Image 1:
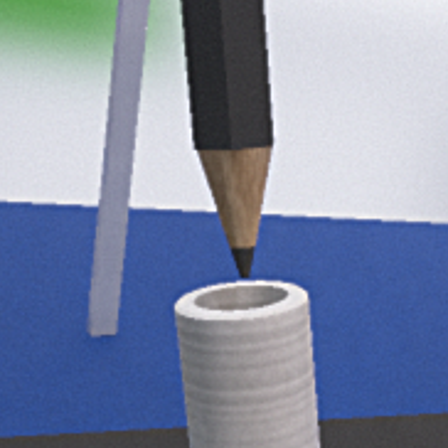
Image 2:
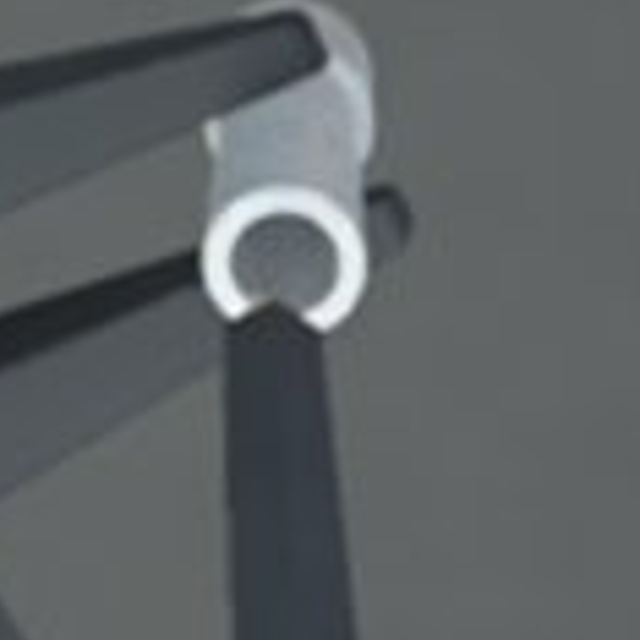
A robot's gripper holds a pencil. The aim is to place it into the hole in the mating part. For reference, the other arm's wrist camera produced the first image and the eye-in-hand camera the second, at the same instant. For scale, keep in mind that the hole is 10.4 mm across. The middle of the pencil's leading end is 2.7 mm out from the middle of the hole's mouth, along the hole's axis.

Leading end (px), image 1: [244, 277]
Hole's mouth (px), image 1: [241, 297]
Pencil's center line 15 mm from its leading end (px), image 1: [233, 136]
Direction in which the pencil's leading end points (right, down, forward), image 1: [0.04, 0.97, 0.25]
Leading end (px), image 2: [266, 291]
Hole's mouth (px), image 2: [285, 264]
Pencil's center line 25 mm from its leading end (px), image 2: [274, 399]
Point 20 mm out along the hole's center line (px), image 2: [282, 348]
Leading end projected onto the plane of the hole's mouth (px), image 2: [267, 280]
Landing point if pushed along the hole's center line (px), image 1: [247, 302]
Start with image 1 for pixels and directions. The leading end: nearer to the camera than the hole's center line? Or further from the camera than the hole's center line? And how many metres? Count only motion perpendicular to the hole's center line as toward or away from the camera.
0.0022 m nearer
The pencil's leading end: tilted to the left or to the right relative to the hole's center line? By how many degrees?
0.8 deg left
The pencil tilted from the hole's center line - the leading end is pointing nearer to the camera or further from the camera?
Nearer
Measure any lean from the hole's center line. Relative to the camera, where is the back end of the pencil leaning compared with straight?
Away from the camera
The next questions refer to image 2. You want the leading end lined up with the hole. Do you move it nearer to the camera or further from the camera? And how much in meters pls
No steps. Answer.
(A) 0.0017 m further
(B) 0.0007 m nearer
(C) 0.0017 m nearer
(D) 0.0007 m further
C
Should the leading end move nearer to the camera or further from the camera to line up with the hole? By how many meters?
0.0017 m nearer
